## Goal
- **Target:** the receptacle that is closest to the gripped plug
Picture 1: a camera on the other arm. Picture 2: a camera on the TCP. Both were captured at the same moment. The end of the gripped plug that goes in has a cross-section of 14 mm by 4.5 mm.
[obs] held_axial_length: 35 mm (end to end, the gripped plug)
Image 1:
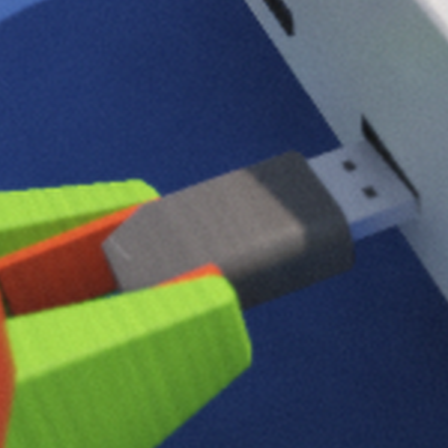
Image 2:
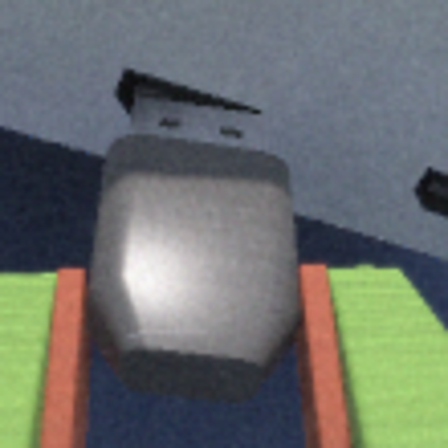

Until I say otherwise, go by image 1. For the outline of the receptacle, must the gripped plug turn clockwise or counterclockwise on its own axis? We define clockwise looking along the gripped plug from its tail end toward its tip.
Clockwise
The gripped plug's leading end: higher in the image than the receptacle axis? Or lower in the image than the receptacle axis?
Lower
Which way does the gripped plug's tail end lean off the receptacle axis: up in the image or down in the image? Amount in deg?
Up, 1.1 deg
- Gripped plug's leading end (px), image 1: (393, 182)
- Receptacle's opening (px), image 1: (389, 167)
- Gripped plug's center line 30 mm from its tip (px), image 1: (159, 268)
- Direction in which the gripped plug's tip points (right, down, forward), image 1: [0.91, -0.36, 0.20]
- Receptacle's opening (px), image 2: (184, 110)
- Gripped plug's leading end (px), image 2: (198, 121)
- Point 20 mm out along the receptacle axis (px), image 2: (183, 238)
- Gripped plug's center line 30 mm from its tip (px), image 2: (191, 330)
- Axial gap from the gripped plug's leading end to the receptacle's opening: 0.3 mm
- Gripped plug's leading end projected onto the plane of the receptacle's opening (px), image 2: (198, 119)
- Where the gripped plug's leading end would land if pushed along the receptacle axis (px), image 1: (396, 181)
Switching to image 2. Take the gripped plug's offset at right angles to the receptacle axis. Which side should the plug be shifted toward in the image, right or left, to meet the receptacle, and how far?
Left, 1.4 mm
